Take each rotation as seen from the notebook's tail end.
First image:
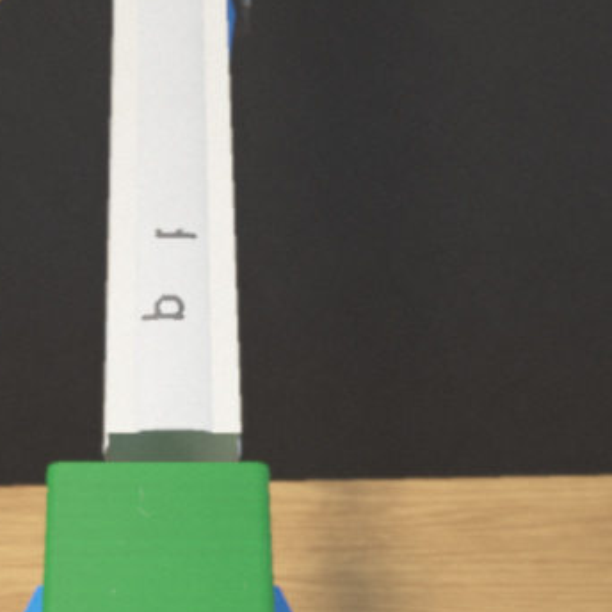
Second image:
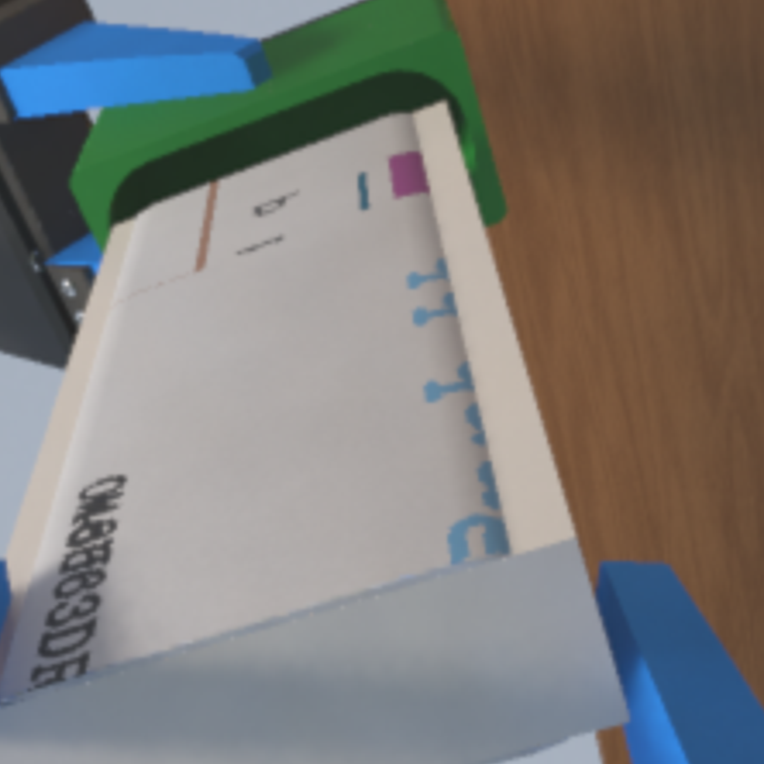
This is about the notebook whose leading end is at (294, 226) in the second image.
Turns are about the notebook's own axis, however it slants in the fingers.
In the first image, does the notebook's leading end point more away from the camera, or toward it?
toward
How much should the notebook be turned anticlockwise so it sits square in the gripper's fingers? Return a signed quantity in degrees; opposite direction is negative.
-20.6
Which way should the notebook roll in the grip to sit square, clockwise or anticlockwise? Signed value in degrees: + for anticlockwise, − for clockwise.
-20.6
